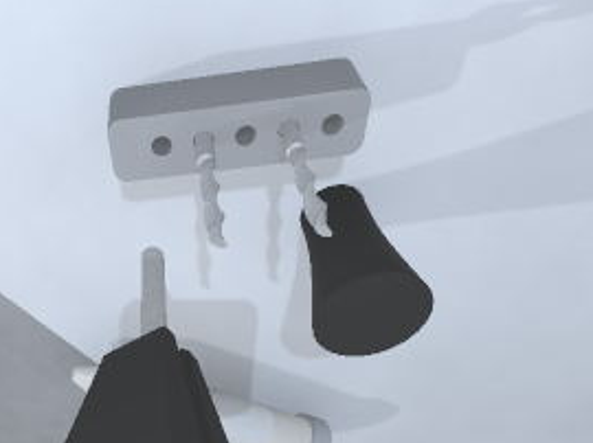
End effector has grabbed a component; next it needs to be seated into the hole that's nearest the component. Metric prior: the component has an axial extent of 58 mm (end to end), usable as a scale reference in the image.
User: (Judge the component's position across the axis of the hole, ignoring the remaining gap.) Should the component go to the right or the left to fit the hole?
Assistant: It should go to the right.

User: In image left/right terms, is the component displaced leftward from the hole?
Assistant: Yes
